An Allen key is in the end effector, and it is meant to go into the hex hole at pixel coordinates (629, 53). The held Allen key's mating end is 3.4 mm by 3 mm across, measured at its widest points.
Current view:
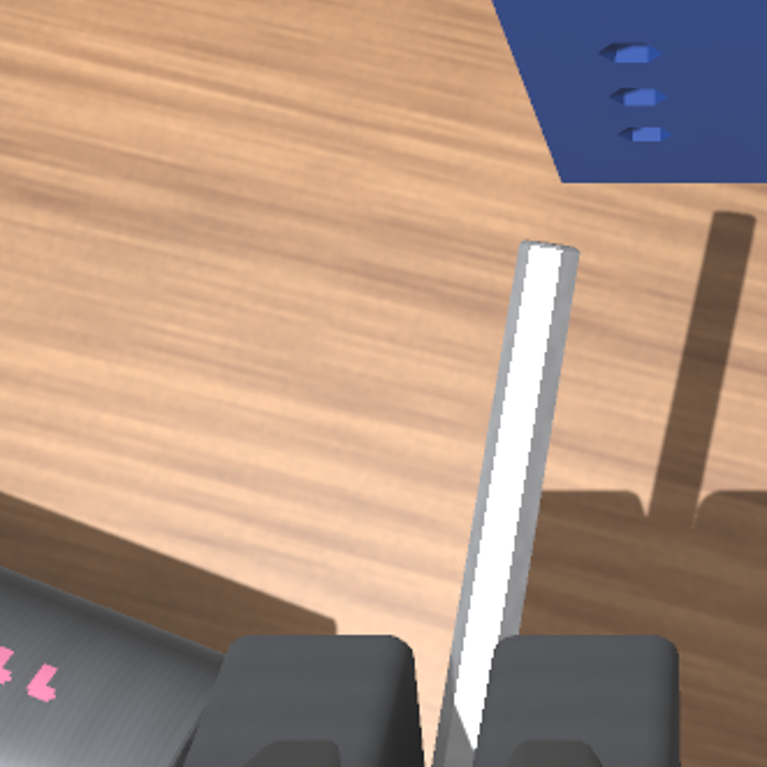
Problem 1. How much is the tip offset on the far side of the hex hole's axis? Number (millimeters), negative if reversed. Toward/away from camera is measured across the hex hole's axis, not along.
-1

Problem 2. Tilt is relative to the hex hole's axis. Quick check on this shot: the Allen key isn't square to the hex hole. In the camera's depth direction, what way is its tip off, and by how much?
Toward the camera, 15°

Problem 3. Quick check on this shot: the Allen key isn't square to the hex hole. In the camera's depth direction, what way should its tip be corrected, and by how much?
Away from the camera, 15°

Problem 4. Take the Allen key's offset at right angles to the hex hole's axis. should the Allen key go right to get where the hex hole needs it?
yes

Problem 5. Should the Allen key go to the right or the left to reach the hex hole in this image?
The right

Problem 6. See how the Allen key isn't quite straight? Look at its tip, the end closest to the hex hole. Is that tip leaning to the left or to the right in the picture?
Right

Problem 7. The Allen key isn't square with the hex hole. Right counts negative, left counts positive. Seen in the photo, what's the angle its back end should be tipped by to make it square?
-7°

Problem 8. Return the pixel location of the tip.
(550,243)

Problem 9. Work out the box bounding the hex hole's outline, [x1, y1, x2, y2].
[598, 43, 660, 63]

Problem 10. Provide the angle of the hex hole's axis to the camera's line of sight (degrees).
70

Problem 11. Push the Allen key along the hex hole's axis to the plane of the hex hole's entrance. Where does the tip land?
(560,47)

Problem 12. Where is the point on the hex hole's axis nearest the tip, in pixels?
(624,247)
